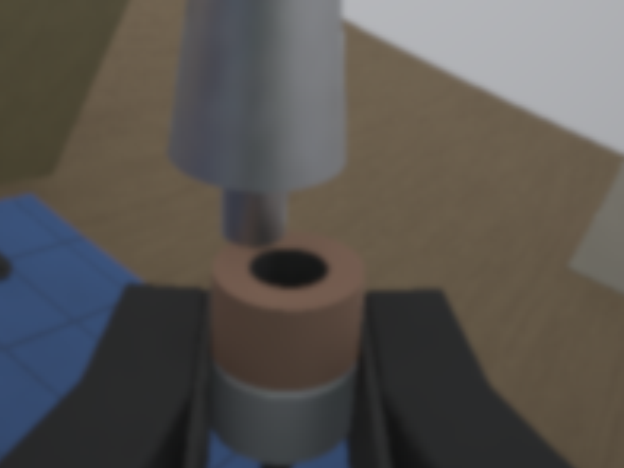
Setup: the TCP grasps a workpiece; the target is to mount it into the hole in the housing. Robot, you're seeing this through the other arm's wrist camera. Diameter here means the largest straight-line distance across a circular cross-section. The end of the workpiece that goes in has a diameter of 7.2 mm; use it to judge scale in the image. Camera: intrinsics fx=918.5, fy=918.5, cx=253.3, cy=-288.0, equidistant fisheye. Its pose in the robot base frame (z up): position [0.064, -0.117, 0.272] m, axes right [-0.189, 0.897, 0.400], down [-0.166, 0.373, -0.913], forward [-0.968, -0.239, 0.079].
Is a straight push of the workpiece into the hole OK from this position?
Not yet. Shift the workpiece 4.1 mm right and 6.8 mm toward the camera. Then guide it straight in.

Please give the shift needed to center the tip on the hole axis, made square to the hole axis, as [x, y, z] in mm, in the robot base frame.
[6.0, 5.1, 1.0]

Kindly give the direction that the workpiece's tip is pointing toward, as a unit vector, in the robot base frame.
[-0.11, 0.35, -0.93]

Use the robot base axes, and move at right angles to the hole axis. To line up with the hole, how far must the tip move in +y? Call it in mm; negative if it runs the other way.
5.1

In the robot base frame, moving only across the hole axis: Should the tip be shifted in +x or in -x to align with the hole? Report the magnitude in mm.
+x, 6.0 mm

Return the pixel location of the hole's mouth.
(288, 267)

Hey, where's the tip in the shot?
(252, 233)

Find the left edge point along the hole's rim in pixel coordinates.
(249, 266)

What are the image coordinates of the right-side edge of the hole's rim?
(327, 268)

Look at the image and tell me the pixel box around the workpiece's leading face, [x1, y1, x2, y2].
[220, 218, 284, 248]

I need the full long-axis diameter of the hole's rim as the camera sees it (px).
78 px

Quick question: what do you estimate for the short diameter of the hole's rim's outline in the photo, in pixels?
40 px

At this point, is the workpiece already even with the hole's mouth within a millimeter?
Yes

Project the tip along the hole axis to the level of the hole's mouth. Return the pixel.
(252, 235)
